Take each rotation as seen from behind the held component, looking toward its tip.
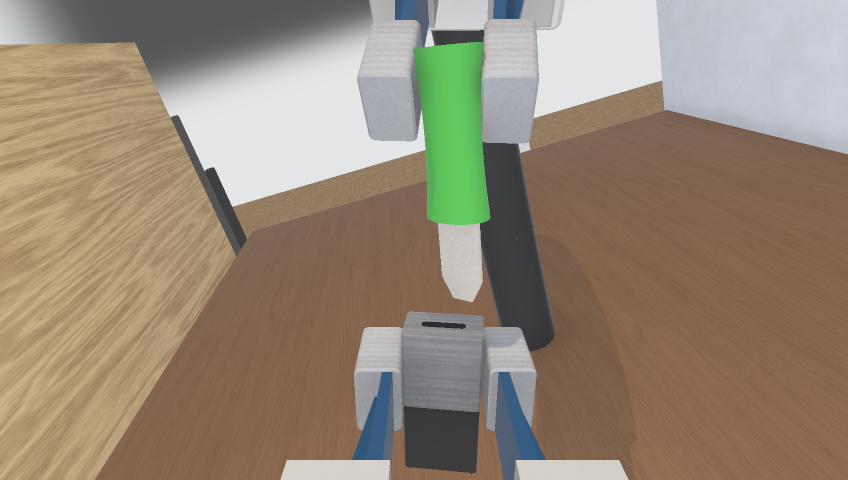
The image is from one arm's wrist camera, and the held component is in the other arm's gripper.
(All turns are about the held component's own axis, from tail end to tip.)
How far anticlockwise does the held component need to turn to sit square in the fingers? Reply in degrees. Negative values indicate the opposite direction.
29
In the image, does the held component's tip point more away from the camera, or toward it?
away
